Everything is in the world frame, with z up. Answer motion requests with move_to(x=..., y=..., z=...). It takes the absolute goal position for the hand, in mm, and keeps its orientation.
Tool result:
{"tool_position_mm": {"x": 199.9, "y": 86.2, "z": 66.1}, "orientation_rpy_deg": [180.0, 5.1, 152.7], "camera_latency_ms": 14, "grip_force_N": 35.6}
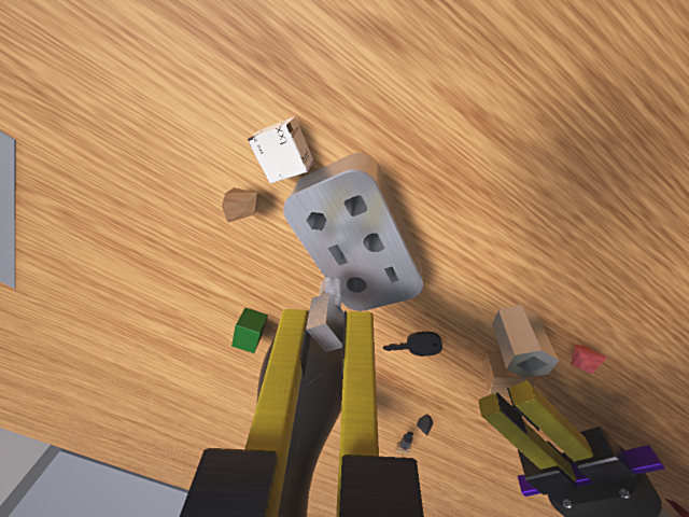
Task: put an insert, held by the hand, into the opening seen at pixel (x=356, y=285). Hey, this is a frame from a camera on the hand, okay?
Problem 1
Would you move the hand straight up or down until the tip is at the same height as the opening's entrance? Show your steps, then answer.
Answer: Now at {"x": 199.9, "y": 86.2, "z": 66.1}
Move by {"x": 0.0, "y": 0.0, "z": -16.9}
x: 199.9 + 0.0 = 199.9
y: 86.2 + 0.0 = 86.2
z: 66.1 - 16.9 = 49.2
=> move_to(x=199.9, y=86.2, z=49.2)
